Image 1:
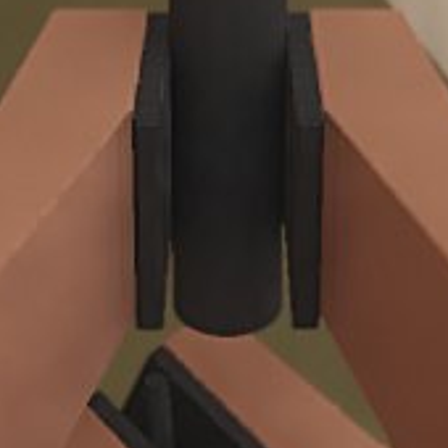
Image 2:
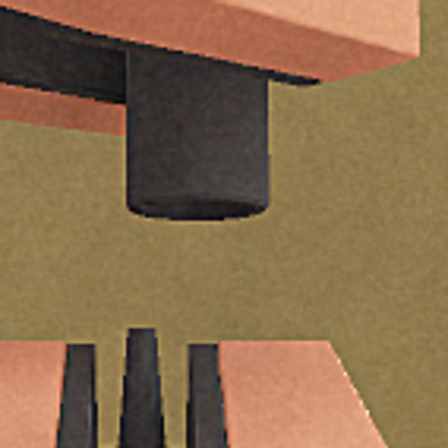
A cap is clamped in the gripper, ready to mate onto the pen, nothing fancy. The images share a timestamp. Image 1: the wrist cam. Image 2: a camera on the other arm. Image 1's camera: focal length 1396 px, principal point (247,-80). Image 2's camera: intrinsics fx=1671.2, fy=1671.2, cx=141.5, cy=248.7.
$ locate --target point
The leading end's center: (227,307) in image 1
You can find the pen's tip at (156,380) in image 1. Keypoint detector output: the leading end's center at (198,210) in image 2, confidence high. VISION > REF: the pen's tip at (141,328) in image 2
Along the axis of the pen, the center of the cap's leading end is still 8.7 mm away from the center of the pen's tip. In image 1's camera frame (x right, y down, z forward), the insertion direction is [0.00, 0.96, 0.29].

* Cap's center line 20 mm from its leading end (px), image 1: (227,126)
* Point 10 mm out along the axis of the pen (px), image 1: (154,294)
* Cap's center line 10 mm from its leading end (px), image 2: (197,84)
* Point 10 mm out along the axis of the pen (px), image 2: (141,206)
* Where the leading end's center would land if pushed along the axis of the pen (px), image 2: (198,321)
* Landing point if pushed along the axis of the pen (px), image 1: (227,380)

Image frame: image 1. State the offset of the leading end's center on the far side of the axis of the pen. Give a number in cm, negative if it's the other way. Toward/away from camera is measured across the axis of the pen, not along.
-0.04

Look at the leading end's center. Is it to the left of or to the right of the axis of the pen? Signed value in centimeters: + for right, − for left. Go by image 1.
0.74

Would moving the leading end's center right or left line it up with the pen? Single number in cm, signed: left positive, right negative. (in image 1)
0.74
